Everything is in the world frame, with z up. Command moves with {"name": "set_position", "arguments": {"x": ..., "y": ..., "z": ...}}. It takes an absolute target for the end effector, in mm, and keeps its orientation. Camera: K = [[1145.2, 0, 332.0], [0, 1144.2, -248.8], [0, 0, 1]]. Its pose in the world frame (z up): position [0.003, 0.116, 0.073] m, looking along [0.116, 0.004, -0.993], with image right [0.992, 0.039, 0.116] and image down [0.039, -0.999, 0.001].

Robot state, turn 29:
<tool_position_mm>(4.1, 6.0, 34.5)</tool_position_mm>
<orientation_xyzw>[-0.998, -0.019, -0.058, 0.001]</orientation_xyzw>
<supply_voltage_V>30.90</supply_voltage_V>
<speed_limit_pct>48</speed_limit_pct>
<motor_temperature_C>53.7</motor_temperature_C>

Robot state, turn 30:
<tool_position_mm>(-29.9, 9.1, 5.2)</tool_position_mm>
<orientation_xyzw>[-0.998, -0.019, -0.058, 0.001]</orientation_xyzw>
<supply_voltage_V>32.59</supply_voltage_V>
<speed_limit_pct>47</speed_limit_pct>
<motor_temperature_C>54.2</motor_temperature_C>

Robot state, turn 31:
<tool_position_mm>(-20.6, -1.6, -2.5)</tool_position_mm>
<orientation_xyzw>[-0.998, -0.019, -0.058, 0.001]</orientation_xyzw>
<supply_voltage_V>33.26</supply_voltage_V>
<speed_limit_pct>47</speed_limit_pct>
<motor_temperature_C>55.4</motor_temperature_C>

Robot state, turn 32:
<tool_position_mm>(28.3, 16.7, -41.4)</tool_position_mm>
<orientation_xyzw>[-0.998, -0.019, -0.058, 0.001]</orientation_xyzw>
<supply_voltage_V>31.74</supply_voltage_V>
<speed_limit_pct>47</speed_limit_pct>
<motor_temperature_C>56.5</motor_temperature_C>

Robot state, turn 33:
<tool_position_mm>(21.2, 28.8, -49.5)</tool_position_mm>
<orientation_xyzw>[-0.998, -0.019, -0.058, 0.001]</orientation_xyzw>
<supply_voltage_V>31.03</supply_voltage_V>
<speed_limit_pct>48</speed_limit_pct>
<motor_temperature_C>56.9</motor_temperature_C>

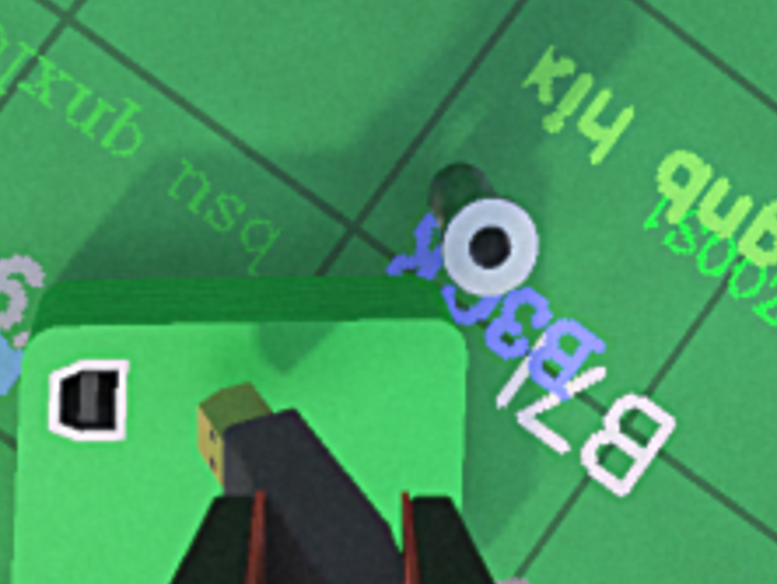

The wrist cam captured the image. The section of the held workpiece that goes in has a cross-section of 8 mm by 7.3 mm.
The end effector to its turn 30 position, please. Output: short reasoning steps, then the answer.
Now at (21.2, 28.8, -49.5)
Move by (-51.1, -19.7, 54.7)
x: 21.2 - 51.1 = -29.9
y: 28.8 - 19.7 = 9.1
z: -49.5 + 54.7 = 5.2
So: {"name": "set_position", "arguments": {"x": -29.9, "y": 9.1, "z": 5.2}}
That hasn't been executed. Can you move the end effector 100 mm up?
{"name": "set_position", "arguments": {"x": 21.2, "y": 28.8, "z": 50.5}}
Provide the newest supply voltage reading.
31.03 V
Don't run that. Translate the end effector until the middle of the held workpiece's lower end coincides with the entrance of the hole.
{"name": "set_position", "arguments": {"x": 3.4, "y": 28.4, "z": -55.0}}
